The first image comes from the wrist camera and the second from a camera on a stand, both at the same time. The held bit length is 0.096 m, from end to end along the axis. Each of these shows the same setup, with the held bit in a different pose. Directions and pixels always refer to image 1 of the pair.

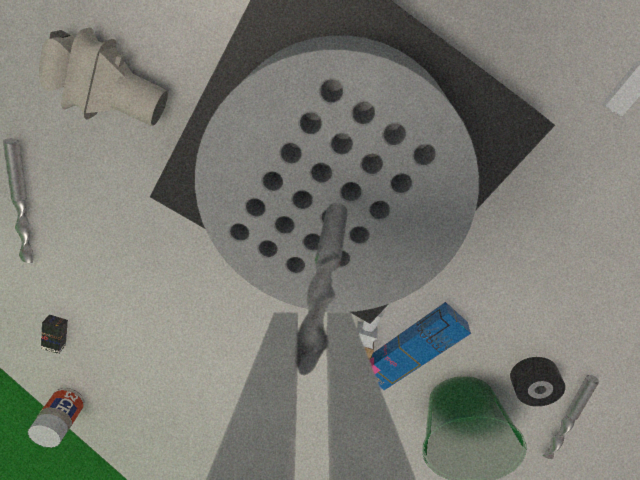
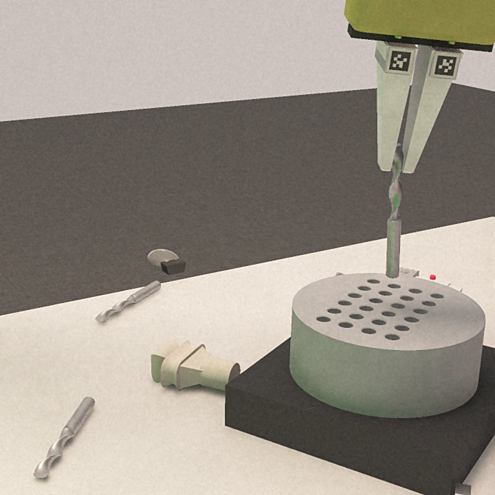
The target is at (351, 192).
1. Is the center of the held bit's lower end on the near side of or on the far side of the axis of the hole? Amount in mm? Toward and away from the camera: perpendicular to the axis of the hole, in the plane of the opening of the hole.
0.1 mm to the near side

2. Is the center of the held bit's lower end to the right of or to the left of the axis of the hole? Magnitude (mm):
5.9 mm left

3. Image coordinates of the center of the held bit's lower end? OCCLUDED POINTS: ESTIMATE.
(337, 211)

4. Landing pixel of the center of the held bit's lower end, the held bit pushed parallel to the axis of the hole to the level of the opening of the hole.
(339, 191)

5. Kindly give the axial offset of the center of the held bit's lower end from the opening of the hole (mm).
22.5

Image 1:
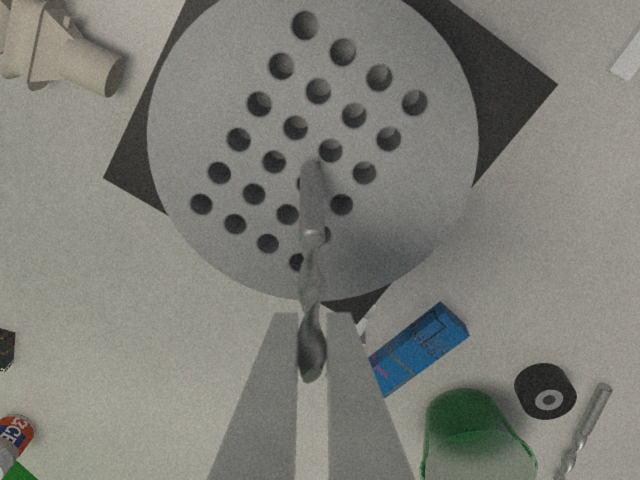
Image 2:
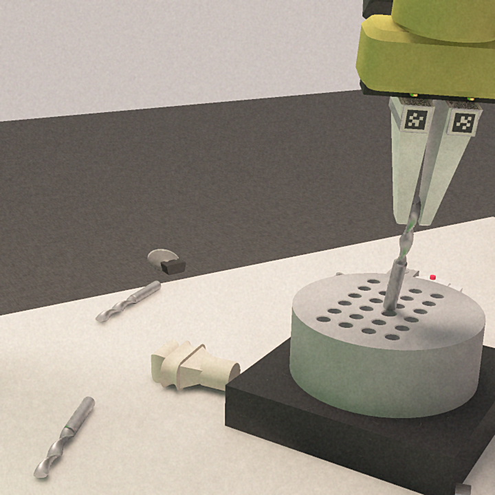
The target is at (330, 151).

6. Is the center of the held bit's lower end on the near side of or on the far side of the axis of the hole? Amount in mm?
7.7 mm to the far side

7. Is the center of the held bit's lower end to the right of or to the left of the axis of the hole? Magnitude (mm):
6.8 mm left

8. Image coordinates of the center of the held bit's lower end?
(311, 167)

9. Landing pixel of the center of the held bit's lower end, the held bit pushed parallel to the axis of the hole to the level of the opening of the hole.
(311, 166)

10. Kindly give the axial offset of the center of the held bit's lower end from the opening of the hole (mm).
1.5
